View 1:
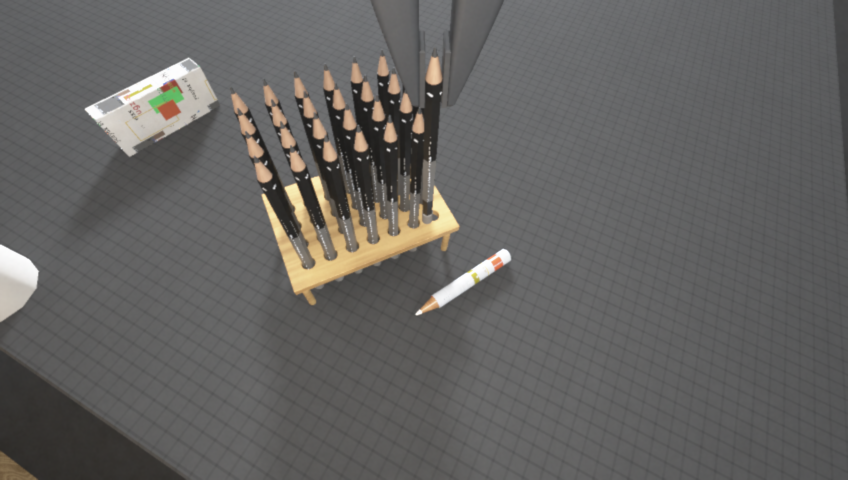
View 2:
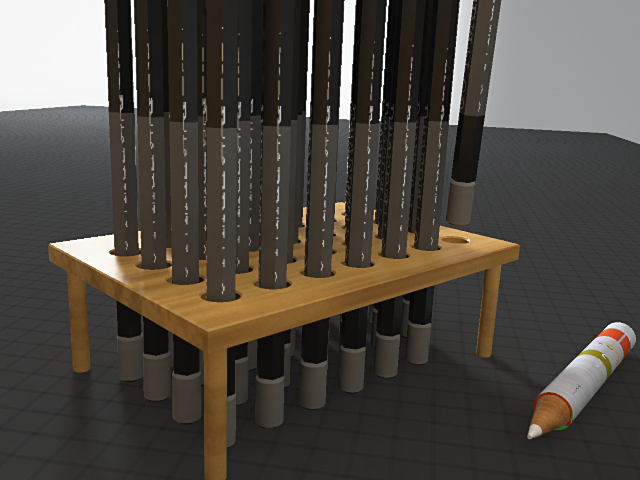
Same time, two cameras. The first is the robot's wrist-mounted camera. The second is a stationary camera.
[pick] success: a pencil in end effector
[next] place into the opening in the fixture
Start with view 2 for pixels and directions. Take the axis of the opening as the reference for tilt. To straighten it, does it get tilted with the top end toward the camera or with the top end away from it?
Top away
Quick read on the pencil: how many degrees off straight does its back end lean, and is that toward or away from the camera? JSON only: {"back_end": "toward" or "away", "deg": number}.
{"back_end": "toward", "deg": 8}
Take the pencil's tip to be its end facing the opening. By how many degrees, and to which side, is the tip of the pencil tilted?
2° to the left
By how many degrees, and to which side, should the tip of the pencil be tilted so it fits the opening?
2° to the right
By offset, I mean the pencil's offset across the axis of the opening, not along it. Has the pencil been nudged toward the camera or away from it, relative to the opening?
Toward it
